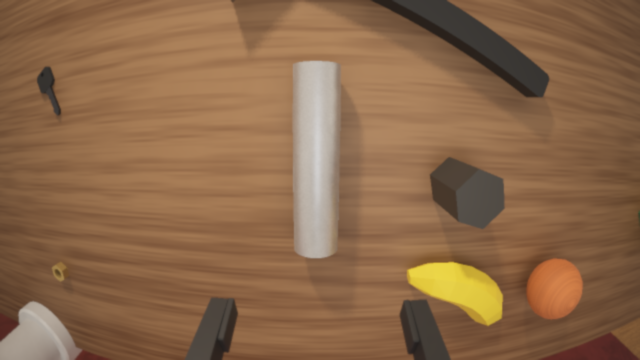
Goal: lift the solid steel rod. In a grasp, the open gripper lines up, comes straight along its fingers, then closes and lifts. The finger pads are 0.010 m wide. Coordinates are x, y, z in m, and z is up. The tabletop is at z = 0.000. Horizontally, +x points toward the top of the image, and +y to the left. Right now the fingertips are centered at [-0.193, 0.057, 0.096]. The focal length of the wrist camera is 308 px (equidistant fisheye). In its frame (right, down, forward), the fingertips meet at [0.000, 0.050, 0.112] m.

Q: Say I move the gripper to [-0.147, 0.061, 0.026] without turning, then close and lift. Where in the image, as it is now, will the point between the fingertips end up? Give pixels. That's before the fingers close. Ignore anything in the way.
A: [311, 161]

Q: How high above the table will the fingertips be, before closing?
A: 0.026 m

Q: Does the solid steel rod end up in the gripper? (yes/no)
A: no
